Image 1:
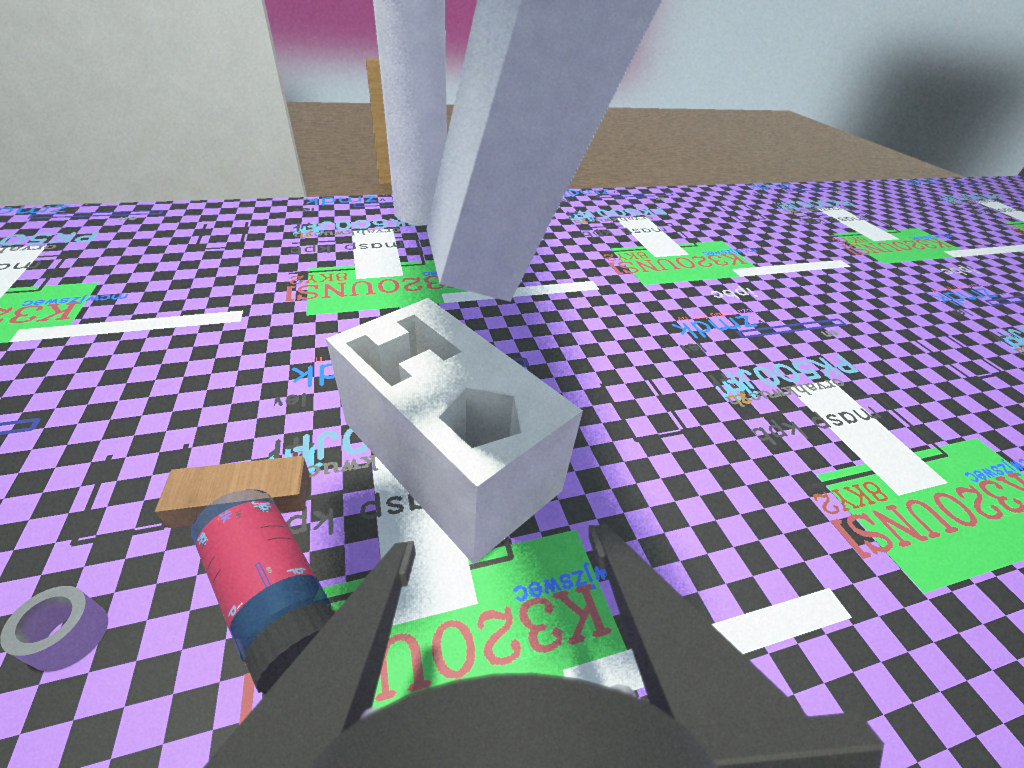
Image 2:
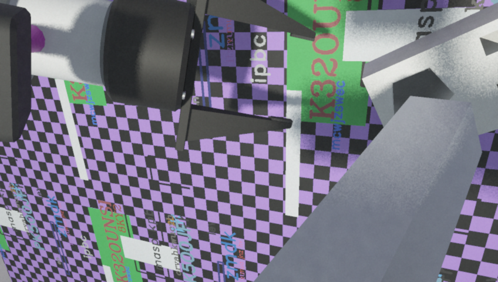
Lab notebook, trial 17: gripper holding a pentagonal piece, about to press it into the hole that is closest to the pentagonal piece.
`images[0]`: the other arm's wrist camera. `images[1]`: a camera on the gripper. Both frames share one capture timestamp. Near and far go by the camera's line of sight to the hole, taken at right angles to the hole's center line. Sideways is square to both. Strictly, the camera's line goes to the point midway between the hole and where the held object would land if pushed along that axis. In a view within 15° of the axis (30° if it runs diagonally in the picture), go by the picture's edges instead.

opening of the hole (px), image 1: (482, 414)
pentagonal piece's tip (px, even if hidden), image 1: (478, 259)
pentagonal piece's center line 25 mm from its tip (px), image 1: (500, 200)
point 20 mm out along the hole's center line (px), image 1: (484, 382)
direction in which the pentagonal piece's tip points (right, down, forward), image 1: [-0.31, 0.48, 0.82]
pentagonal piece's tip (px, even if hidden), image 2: (435, 130)
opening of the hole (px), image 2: (419, 97)
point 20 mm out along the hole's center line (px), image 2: (423, 105)
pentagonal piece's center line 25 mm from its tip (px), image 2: (419, 157)
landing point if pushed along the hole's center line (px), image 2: (416, 90)
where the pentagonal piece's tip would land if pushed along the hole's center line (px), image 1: (473, 420)
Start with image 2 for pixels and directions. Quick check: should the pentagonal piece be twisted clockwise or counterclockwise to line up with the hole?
counterclockwise
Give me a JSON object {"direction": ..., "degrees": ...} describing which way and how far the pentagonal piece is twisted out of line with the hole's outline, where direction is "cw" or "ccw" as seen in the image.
{"direction": "cw", "degrees": 25}
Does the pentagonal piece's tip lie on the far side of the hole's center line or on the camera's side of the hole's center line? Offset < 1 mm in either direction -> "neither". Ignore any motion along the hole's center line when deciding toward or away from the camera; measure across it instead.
camera's side
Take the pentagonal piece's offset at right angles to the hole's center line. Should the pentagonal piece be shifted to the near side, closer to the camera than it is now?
No
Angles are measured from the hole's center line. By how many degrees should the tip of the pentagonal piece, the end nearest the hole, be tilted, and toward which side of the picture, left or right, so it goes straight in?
22° to the left
